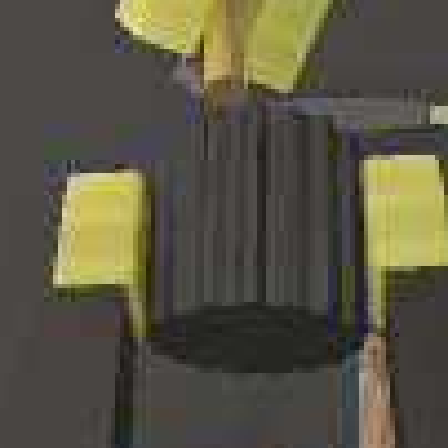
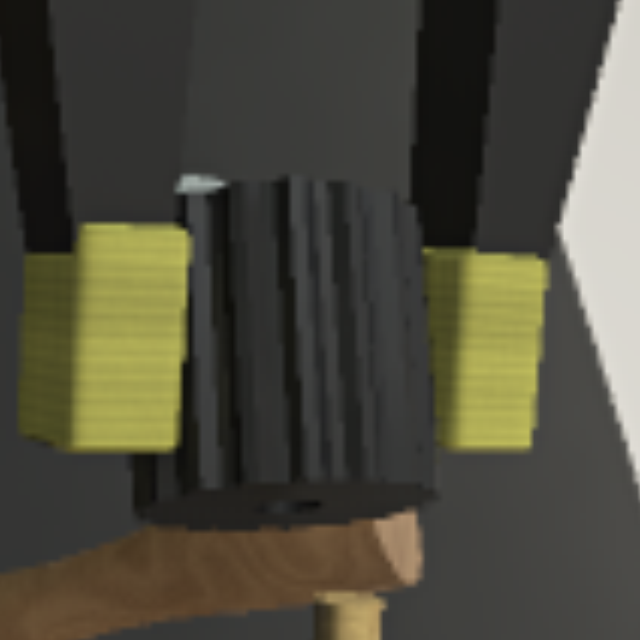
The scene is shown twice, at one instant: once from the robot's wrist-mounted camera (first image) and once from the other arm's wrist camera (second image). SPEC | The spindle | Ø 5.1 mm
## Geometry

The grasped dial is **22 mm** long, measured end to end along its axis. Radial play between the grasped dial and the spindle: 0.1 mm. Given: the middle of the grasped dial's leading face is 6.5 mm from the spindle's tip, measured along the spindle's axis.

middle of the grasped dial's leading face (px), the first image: [258, 155]
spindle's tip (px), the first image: [225, 93]
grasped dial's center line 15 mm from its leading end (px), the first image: [256, 279]
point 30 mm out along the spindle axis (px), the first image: [225, 298]
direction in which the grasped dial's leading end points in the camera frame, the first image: [0.01, -0.87, 0.49]
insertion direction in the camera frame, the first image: [-0.03, -0.68, 0.73]
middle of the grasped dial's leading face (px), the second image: [287, 507]
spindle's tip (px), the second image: [348, 598]
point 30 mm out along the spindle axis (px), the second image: [373, 199]
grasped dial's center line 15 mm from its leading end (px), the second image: [276, 316]
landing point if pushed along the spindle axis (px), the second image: [283, 591]
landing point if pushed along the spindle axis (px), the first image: [257, 116]
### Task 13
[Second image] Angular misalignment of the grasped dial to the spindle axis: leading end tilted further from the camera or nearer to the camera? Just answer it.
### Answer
nearer
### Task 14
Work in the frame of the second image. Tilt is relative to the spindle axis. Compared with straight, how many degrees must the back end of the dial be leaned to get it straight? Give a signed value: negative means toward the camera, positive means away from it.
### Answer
-16°
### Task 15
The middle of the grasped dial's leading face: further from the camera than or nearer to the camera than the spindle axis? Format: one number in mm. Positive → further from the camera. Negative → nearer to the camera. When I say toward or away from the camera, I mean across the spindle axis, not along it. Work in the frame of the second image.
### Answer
1.4
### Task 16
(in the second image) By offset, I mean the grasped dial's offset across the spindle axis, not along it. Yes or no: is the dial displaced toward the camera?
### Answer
No
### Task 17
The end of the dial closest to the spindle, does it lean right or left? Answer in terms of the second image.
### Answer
It leans right.
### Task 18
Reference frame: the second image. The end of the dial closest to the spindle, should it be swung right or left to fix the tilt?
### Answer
It should be swung left.
